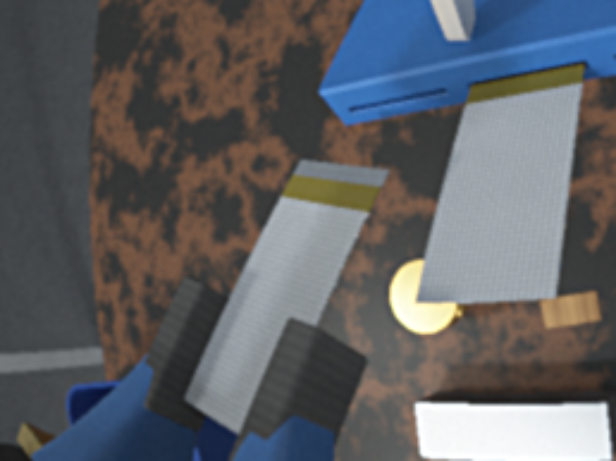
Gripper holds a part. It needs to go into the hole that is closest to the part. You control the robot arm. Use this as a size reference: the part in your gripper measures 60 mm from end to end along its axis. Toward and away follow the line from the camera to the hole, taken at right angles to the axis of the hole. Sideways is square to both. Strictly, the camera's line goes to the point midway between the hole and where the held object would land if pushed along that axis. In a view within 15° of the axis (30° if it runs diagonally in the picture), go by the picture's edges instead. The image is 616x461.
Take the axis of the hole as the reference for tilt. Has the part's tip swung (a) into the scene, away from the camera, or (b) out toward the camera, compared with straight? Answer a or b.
b
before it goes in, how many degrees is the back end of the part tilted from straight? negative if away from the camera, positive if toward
-12°
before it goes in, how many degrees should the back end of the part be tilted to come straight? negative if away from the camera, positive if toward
+12°
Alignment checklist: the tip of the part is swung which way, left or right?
right
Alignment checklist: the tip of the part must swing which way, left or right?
left
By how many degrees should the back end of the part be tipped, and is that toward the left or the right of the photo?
7°, toward the right.
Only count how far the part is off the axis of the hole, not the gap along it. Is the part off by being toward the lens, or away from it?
Toward the lens, 6.3 mm.
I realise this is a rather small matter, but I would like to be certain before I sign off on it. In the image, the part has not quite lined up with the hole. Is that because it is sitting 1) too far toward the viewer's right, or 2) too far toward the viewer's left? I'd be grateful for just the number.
2
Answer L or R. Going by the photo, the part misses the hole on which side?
L
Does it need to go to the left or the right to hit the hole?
right
